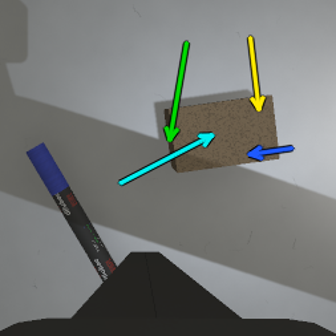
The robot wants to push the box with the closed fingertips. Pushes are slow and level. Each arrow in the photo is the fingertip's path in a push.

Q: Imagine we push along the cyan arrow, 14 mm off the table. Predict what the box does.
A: It slides along with almost no turn.
